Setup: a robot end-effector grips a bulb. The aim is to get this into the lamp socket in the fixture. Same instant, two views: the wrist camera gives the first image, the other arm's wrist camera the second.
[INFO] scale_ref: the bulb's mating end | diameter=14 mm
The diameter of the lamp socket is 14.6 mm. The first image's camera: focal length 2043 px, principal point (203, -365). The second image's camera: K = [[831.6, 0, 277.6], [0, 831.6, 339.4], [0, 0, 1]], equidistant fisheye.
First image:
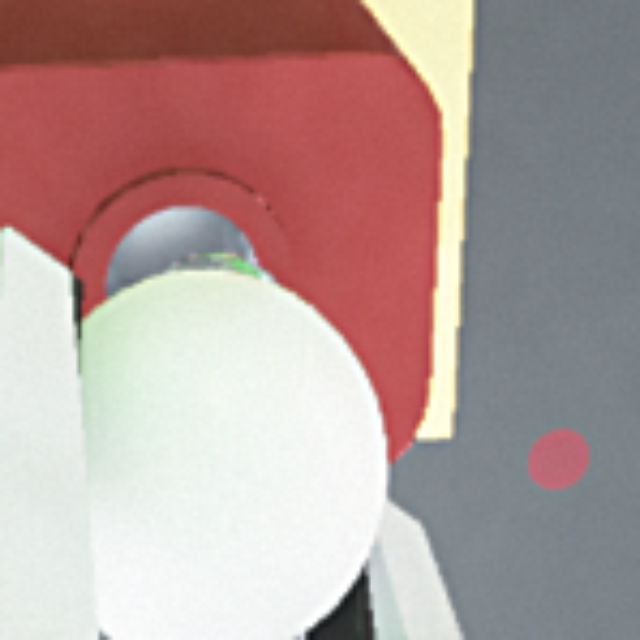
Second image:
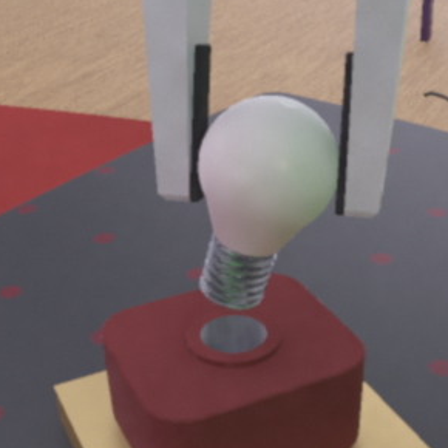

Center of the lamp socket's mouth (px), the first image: (181, 279)
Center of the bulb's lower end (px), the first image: (216, 326)
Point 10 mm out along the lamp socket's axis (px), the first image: (200, 331)
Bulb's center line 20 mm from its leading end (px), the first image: (208, 409)
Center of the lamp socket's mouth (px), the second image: (233, 333)
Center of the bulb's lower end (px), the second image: (230, 291)
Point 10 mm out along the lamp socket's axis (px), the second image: (232, 295)
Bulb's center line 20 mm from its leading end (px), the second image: (255, 211)
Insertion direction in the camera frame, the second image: [0.00, 0.82, 0.58]
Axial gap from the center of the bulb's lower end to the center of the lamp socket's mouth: 12 mm
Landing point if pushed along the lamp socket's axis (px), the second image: (231, 338)
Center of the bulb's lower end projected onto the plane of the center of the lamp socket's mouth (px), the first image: (193, 264)

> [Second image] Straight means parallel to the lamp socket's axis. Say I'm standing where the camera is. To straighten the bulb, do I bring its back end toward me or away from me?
Away

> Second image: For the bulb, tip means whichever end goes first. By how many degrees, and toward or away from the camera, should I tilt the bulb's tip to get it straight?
4 degrees, toward the camera.

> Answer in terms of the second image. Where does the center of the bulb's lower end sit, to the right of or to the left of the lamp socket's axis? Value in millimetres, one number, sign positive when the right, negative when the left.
0

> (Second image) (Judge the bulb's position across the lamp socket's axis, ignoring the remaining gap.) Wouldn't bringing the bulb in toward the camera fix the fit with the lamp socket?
No

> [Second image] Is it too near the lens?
Yes

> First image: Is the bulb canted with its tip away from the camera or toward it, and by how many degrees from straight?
Tip away from the camera, 14°

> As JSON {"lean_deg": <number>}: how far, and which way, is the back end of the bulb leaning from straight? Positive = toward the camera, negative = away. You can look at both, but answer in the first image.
{"lean_deg": 14}

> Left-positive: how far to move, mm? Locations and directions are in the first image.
2 mm

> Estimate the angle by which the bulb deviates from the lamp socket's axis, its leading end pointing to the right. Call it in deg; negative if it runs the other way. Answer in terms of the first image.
8

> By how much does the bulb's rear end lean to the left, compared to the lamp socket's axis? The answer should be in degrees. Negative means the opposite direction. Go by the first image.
8
